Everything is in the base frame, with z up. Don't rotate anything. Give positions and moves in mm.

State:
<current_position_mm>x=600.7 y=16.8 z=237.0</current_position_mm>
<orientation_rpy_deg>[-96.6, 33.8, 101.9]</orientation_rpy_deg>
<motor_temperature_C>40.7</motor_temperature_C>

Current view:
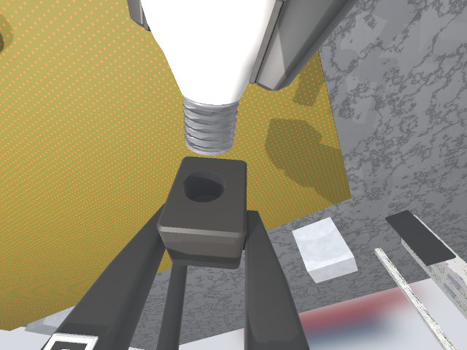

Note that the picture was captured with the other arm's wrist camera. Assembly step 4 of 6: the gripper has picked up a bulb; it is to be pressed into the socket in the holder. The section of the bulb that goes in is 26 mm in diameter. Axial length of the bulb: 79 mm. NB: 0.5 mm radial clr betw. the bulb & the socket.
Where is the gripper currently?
x=600.7 y=16.8 z=237.0
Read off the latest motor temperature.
40.7 C
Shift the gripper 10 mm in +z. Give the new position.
x=600.7 y=16.8 z=247.0
